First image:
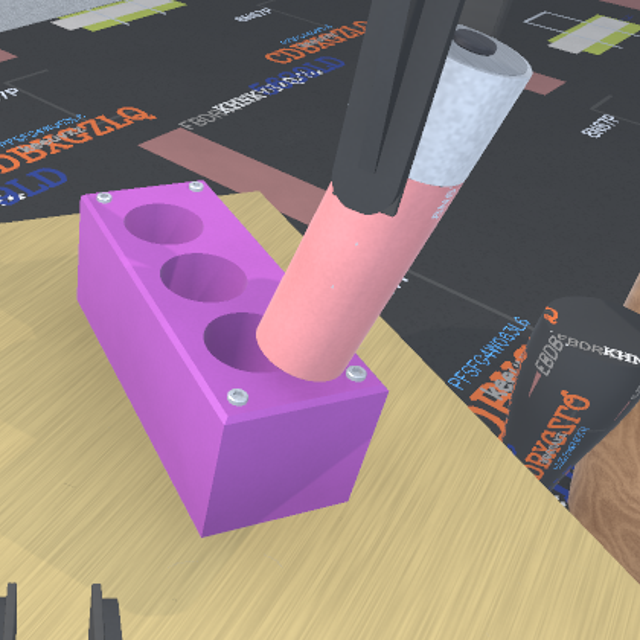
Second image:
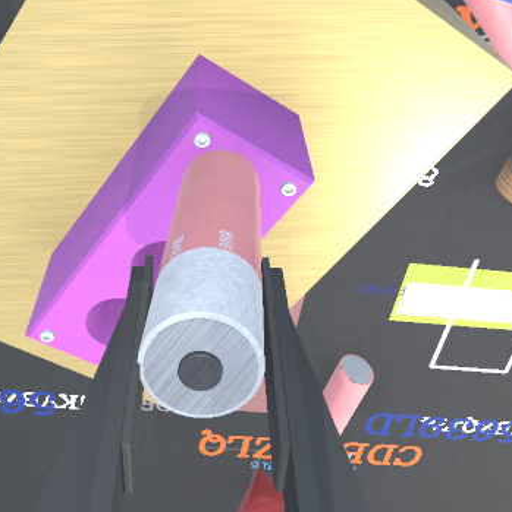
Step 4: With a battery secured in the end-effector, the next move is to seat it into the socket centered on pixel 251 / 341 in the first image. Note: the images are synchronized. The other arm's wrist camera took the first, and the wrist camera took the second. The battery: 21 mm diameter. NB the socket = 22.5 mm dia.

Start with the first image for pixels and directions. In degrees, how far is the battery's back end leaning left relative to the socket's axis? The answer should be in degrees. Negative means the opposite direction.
-11.7
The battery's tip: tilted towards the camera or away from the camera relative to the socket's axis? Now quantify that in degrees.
Away, 0.6 degrees
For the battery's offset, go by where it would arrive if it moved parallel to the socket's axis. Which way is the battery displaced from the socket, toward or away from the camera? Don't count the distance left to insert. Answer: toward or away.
toward
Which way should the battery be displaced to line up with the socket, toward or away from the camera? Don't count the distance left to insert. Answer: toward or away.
away
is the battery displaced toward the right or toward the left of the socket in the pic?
toward the right
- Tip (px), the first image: (300, 348)
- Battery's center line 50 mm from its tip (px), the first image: (411, 152)
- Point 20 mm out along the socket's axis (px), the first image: (267, 269)
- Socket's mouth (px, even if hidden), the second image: (218, 209)
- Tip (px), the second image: (220, 185)
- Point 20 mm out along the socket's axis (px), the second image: (219, 258)
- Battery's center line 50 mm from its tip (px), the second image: (208, 295)
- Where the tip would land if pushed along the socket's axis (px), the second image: (220, 175)
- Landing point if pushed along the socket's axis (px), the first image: (296, 363)
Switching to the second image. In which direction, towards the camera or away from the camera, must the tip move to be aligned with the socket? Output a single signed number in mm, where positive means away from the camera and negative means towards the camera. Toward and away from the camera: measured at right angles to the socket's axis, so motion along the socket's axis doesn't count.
11.7
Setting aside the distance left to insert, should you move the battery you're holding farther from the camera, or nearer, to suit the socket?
Farther
